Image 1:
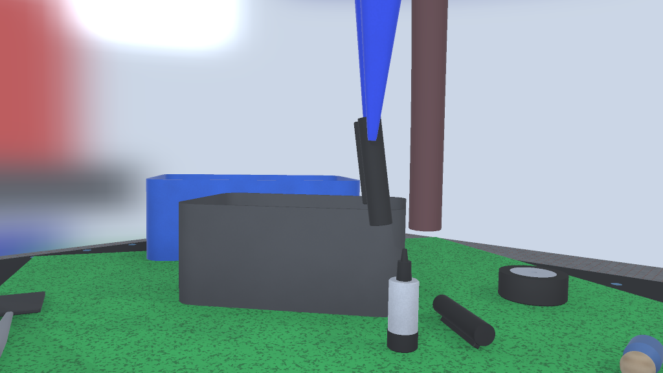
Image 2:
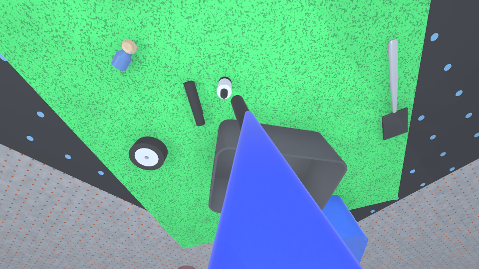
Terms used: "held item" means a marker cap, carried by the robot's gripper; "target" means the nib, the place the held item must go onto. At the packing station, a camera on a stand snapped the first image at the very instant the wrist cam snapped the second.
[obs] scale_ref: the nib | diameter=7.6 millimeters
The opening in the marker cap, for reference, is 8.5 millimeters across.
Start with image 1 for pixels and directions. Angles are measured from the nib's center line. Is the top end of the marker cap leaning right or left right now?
Left

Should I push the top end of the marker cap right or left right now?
Right

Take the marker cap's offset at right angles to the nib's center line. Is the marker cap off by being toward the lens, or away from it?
Toward the lens, 2.3 mm.

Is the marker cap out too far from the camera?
No

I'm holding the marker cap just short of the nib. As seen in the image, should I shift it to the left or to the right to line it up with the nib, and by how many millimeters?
To the right, 11.7 mm

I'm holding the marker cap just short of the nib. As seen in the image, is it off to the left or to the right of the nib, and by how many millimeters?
To the left, 11.7 mm

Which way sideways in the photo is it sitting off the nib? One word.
left
